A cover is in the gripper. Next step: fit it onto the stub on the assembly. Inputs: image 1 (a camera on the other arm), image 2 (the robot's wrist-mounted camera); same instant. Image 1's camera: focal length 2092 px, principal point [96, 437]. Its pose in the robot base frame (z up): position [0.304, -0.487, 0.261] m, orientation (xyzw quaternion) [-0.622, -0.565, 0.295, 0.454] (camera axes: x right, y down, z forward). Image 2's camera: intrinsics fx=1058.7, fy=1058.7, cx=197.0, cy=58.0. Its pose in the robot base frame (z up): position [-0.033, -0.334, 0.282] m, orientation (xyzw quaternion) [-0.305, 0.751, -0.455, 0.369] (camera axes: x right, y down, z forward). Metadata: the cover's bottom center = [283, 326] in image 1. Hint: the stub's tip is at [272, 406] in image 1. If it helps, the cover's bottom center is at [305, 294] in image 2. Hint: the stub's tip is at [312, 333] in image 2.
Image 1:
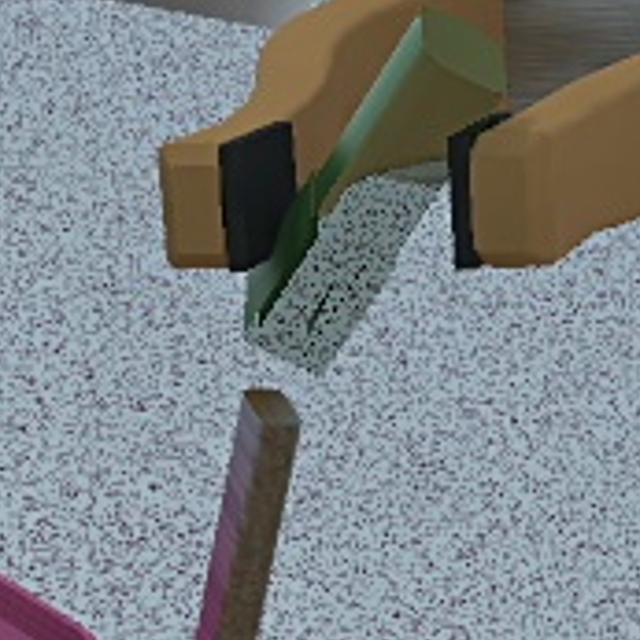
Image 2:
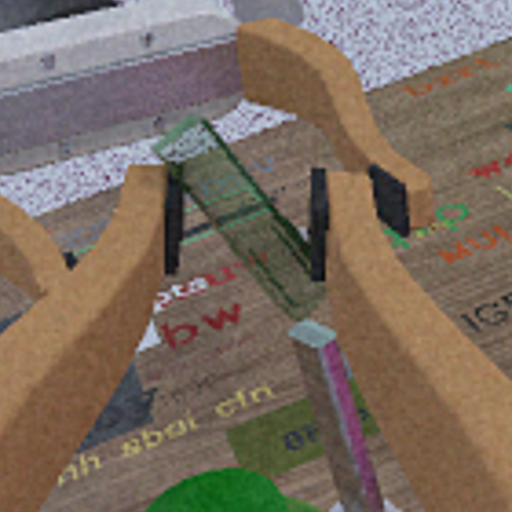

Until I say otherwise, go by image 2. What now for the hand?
Swing the cover's tail end 20.5° right and 5.0° towards the camera, pivoting on its bottom. Turn it 13.0° counterclockwise, as seen from its tail end. Shift the cover 0.9 mm left and 1.4 mm away from the camera. Then slide it straight on.
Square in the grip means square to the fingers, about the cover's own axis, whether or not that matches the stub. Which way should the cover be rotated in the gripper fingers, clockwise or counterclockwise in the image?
Clockwise
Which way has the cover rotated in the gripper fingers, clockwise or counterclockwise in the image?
Counterclockwise
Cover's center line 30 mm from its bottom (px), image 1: [428, 102]
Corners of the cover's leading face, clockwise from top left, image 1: [245, 274], [322, 311], [322, 379], [241, 341]
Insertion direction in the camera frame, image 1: [-0.15, 0.90, 0.41]
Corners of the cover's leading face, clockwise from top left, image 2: [271, 302], [311, 266], [342, 286], [299, 325]
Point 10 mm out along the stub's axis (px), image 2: [298, 286]
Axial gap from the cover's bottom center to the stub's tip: 8.9 mm
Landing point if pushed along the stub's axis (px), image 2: [318, 336]
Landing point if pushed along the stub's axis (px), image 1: [268, 400]
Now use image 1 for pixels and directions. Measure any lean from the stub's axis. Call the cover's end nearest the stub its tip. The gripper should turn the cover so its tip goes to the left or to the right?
So the tip goes to the right.
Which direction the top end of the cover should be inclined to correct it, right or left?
It should be inclined to the left.
